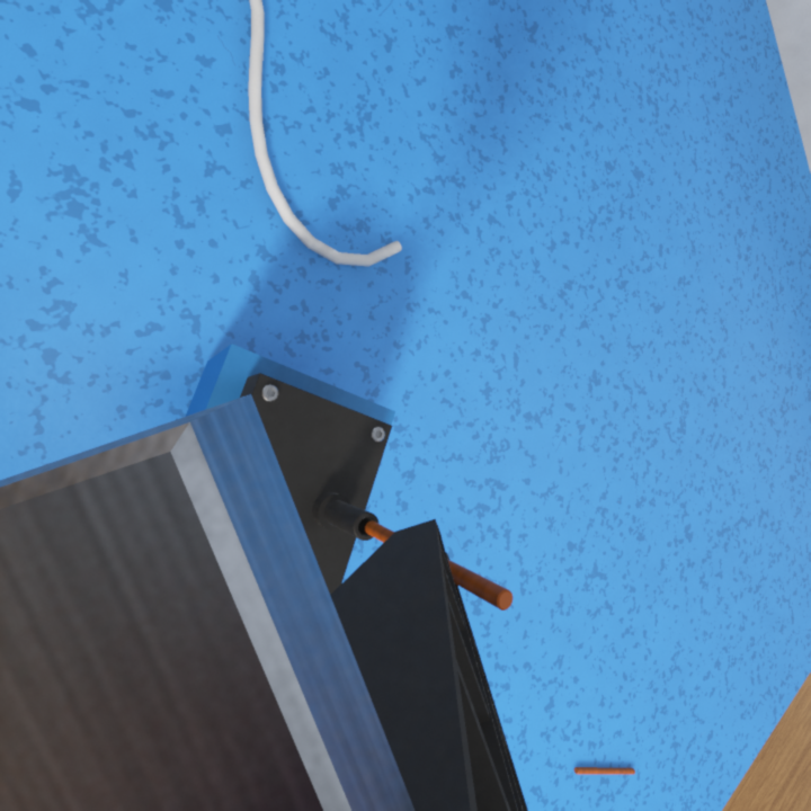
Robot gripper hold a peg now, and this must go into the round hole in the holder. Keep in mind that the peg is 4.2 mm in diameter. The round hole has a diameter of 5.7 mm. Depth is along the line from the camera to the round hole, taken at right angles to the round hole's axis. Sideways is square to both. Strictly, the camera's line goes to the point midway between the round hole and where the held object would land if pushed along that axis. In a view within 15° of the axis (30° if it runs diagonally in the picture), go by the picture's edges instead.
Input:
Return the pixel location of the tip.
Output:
(371, 527)

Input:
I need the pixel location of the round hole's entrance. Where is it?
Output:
(367, 526)

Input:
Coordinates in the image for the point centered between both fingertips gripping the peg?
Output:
(424, 550)

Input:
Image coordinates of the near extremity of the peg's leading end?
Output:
(365, 525)

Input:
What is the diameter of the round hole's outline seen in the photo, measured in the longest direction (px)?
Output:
19 px

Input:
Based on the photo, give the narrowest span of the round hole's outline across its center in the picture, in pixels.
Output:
16 px

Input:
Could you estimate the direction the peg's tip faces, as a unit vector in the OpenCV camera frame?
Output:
[-0.48, -0.02, 0.88]

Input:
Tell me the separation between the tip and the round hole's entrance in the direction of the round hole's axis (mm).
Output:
2.3 mm

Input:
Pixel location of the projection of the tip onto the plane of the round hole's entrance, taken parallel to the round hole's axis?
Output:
(367, 526)

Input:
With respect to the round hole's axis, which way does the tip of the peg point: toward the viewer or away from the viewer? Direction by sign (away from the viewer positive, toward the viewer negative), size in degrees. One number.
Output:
-1

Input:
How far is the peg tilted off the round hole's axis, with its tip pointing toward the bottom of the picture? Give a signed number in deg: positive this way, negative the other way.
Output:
-2

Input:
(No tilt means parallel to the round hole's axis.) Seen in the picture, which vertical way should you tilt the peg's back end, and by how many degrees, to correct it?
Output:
Up, 2°
